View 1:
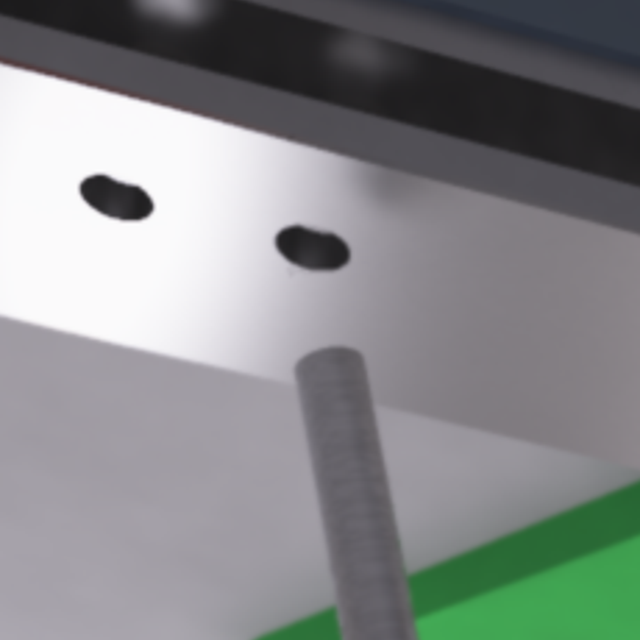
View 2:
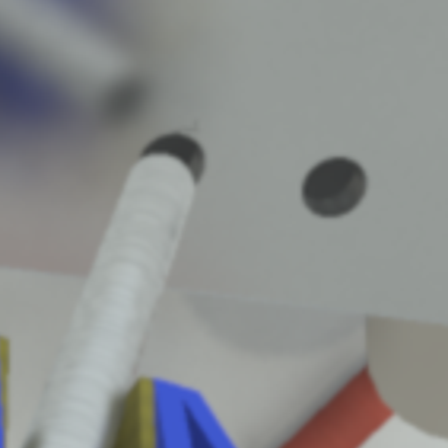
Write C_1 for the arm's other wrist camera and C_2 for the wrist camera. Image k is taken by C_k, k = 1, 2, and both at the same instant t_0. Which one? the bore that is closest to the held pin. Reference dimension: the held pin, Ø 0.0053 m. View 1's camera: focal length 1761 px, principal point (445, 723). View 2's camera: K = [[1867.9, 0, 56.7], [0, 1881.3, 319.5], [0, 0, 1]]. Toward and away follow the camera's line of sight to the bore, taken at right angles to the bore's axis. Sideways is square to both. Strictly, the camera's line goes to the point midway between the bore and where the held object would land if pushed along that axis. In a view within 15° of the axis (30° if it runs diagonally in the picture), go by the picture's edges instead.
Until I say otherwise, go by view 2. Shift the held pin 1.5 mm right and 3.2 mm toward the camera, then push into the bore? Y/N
No. That move goes the wrong way. Swing the held pin's tail end 17° right and 9° away from the camera, pivoting on its tip. Shift the held pin 1.5 mm right and 3.2 mm away from the camera. Then slide it straight in.
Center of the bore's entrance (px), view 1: (312, 248)
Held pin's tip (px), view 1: (329, 366)
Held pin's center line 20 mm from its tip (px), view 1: (375, 610)
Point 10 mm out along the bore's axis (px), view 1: (288, 362)
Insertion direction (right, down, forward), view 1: [0.15, -0.93, 0.34]
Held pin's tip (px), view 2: (160, 185)
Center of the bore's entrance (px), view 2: (171, 164)
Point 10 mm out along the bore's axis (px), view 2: (195, 218)
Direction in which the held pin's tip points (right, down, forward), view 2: [0.20, -0.47, 0.86]
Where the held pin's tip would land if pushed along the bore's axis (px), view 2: (141, 141)
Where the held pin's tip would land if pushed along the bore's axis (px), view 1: (348, 271)
